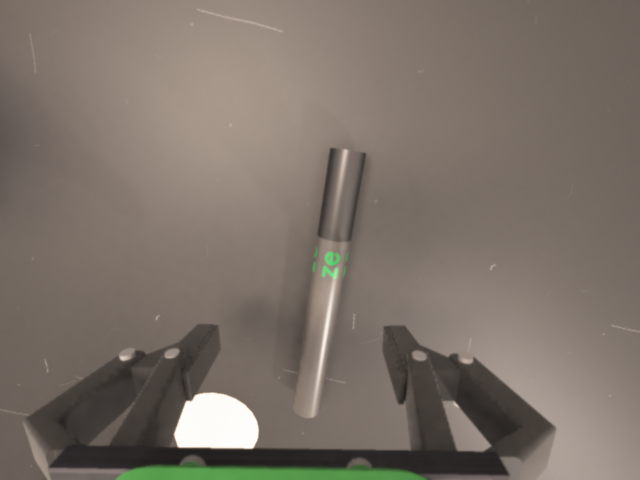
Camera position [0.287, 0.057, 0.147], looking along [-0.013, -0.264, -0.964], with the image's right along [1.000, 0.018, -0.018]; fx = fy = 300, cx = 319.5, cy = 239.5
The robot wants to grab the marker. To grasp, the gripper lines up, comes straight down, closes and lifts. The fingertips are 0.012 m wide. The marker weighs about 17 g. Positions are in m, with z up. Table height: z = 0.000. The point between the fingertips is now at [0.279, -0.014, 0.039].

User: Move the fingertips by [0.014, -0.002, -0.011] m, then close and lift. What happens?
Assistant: The fingers miss it, and close on air.

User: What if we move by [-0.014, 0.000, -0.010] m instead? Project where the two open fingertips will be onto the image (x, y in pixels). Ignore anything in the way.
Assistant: [197, 323] and [347, 324]

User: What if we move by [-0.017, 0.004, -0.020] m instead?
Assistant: [197, 305] and [338, 306]

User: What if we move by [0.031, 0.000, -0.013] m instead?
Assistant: [297, 321] and [446, 323]

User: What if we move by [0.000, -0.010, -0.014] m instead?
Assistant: [231, 338] and [375, 339]
